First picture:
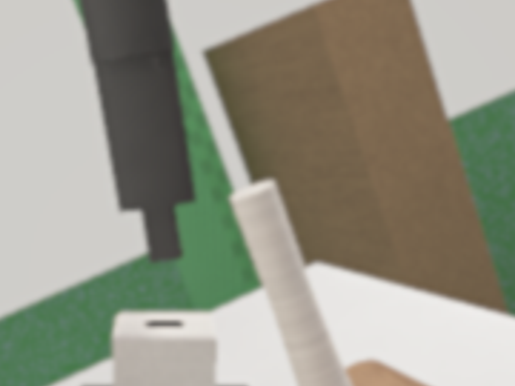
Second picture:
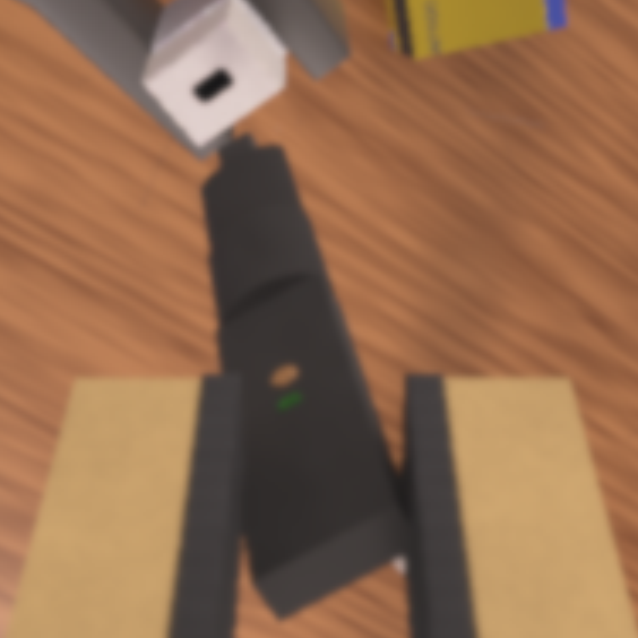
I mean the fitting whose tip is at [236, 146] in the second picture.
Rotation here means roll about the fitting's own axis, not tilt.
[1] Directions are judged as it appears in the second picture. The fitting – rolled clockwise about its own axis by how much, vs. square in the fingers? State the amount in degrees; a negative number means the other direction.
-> -29
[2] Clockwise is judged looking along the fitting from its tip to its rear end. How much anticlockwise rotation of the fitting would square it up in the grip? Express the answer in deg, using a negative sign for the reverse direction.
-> 29
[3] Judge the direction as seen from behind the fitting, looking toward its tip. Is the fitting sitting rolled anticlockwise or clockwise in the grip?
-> Anticlockwise
